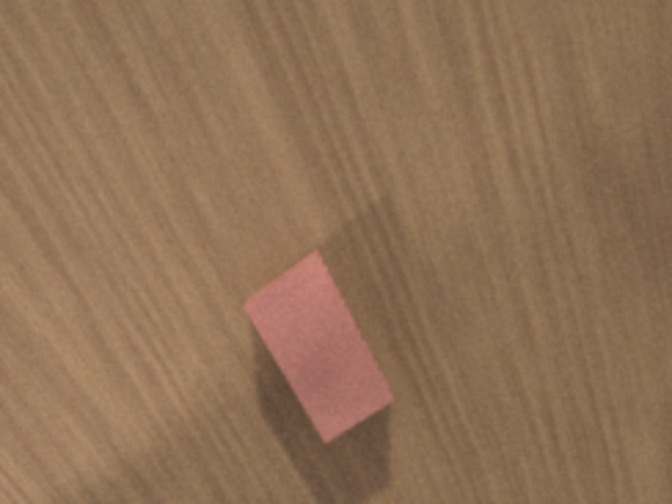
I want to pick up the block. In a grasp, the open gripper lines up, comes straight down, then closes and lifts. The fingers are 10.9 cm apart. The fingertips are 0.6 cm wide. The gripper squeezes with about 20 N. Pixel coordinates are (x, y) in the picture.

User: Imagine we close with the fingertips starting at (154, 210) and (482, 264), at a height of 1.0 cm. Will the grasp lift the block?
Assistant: No
